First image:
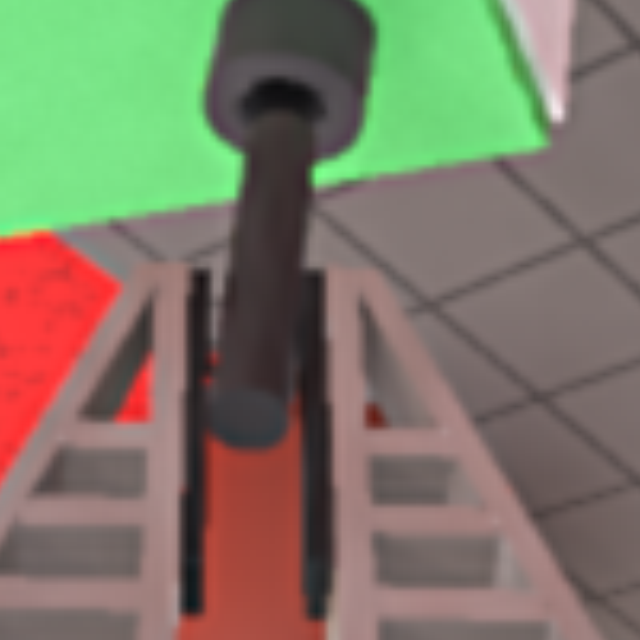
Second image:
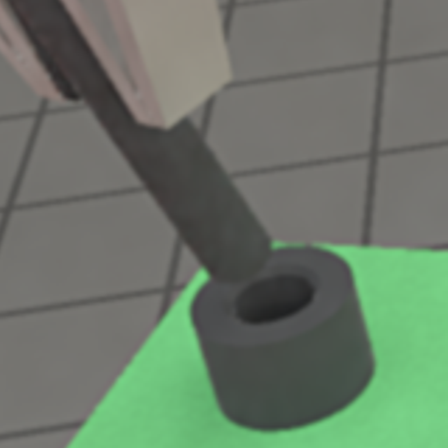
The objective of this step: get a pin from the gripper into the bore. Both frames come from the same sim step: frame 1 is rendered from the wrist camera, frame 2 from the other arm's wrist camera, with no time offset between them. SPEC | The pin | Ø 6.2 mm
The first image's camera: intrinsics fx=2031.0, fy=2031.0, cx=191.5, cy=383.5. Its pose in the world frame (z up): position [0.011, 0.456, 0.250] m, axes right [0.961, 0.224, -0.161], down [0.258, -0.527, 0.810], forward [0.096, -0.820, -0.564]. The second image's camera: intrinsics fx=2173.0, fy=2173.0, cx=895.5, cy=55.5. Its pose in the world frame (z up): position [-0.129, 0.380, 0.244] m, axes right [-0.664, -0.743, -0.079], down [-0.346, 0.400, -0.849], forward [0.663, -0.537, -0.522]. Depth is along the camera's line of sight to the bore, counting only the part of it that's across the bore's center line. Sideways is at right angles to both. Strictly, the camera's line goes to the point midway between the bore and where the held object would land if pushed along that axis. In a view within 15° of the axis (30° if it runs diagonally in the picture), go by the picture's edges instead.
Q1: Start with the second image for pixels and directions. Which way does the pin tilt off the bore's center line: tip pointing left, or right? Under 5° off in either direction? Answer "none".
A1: right

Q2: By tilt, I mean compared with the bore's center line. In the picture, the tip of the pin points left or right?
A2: right

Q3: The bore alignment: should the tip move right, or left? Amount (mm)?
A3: right, 1.7 mm

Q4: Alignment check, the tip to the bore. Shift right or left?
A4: right

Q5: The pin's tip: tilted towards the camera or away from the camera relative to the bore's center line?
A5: away

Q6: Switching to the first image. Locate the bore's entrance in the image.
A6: [282, 112]

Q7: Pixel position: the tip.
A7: [280, 142]

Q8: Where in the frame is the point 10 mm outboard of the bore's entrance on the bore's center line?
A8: [266, 199]

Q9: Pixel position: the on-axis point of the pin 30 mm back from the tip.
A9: [253, 368]

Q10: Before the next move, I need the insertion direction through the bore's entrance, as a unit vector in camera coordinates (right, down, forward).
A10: [0.16, -0.81, 0.56]

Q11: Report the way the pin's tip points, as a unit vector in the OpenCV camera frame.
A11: [0.10, -0.65, 0.75]

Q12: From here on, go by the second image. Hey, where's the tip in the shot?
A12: [240, 257]

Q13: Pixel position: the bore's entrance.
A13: [271, 293]

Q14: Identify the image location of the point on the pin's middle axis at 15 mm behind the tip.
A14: [158, 139]

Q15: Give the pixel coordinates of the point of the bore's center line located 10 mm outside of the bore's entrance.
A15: [245, 202]

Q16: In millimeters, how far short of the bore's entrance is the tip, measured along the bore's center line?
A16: 5.0 mm

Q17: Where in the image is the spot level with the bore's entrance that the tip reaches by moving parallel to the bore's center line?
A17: [253, 302]

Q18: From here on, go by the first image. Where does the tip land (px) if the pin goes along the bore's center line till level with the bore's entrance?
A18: [288, 99]
